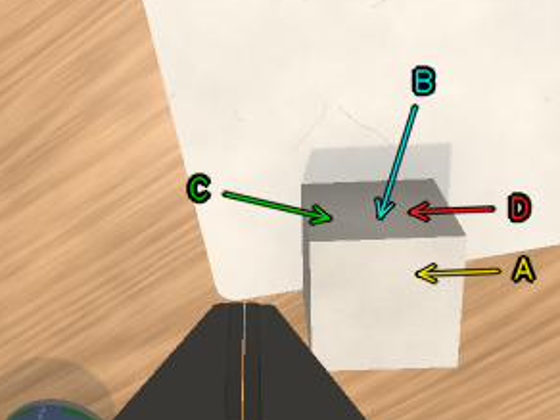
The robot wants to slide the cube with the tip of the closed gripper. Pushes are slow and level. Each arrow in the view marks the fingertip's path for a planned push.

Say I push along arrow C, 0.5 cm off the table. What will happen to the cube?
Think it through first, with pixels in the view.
The push goes from [225, 194] to [328, 218].
In the view, it goes mostly right.
The center of mass is at [375, 270]. Projected to the push's height, it's at [367, 244].
The push's line passes above the center of mass.
Pushing right, above the center of mass, turns it clockwise.
Answer: It slides, and turns clockwise by about 15° (seen from above).
